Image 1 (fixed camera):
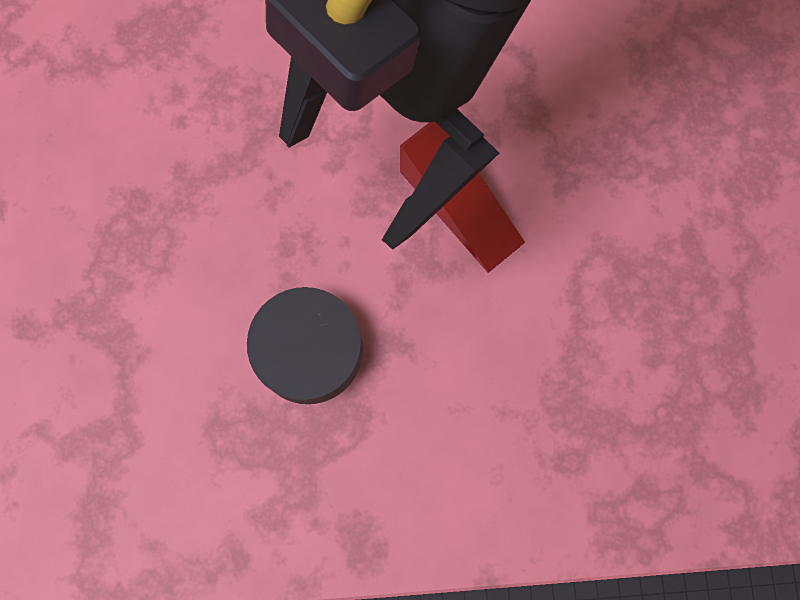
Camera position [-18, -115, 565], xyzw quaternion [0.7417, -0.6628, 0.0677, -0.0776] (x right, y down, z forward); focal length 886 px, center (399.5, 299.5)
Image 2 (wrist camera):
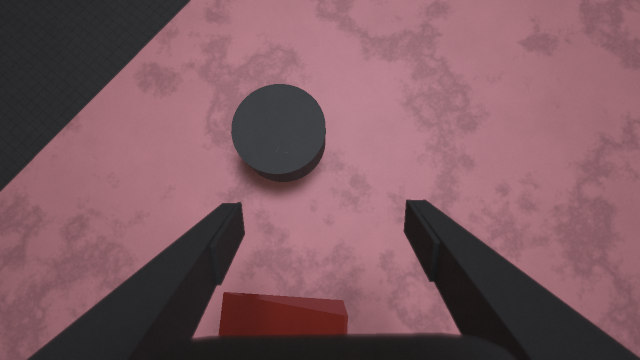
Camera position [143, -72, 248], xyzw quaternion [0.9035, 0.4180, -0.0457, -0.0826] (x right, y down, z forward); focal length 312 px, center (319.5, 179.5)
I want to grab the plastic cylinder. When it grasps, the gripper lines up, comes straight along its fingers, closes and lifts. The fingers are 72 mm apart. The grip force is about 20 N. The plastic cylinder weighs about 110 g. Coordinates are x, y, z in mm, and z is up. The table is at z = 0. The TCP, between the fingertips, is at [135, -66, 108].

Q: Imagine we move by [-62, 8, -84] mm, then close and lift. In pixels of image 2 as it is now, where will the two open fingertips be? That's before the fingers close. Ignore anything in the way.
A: [230, 154] and [326, 152]

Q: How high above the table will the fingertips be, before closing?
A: 24 mm

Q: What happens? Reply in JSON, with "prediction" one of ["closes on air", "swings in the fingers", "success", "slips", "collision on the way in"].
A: {"prediction": "success"}
